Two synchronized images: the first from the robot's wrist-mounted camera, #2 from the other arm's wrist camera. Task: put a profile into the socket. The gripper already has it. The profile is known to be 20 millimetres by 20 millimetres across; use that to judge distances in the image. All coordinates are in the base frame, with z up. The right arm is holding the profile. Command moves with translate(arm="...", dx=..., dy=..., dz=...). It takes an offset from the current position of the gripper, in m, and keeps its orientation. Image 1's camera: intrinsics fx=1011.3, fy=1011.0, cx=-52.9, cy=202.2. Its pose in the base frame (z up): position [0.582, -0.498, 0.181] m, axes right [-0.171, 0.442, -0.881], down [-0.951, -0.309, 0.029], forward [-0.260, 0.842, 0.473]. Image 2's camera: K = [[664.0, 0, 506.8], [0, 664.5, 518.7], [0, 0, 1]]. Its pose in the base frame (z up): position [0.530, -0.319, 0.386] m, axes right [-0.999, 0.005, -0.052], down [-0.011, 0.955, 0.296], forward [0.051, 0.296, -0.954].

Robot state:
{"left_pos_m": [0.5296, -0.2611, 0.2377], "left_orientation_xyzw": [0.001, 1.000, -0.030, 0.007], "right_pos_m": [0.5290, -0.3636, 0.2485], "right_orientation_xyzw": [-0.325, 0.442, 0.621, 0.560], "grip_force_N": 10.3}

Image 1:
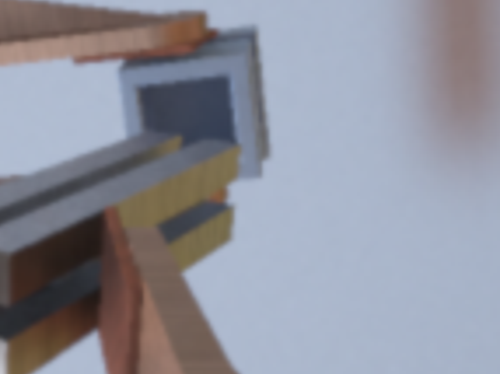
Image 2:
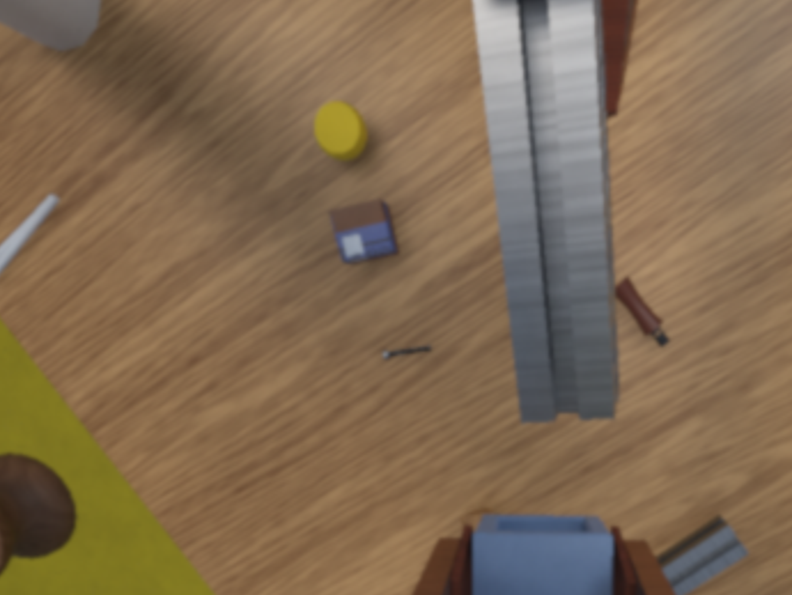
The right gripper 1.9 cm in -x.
translate(arm="right", dx=-0.0190, dy=0.0000, dz=0.0000)
